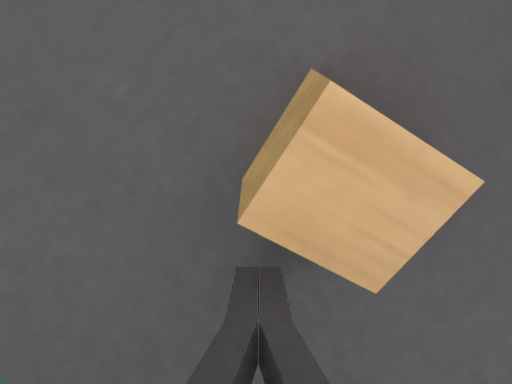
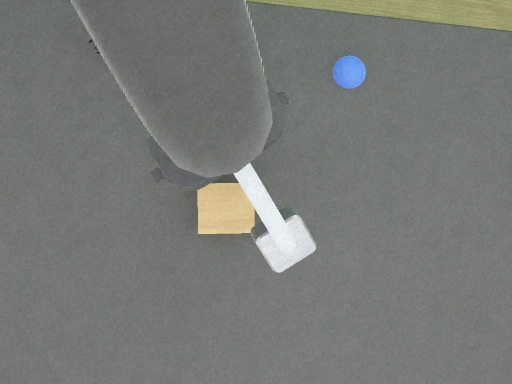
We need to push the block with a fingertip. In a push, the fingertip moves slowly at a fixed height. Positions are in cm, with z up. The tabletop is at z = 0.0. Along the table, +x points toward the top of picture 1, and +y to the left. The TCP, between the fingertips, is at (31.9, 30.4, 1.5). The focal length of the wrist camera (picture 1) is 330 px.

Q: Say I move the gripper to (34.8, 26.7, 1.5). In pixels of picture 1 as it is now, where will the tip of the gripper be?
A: (366, 221)

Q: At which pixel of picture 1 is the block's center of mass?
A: (343, 179)

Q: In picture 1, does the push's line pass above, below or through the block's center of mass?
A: Below it

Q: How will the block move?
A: It slides, and turns counterclockwise by about 35° (seen from above).
